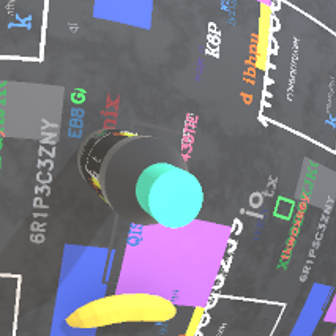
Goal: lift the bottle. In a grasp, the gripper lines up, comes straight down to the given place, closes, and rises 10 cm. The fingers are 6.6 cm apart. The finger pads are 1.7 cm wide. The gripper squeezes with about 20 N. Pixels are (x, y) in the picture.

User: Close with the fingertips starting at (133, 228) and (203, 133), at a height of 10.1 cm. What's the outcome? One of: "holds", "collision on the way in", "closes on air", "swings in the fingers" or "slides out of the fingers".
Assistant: holds
